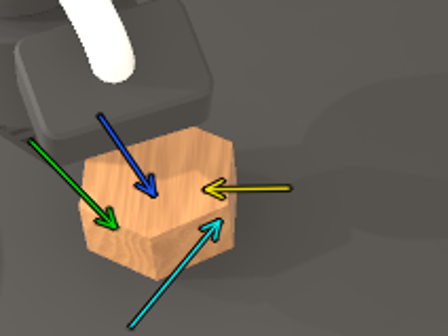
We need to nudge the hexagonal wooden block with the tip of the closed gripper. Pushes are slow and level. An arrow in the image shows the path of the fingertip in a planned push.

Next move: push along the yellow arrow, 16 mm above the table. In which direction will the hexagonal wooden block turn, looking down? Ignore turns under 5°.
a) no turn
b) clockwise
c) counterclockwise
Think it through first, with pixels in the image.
The push goes from [289, 188] to [206, 189].
In the image, it goes mostly left.
The center of mass is at [159, 196]. Projected to the push's height, it's at [158, 188].
The push's line passes through the center of mass.
Pushing left, through the center of mass, slides it with almost no turn.
Answer: a
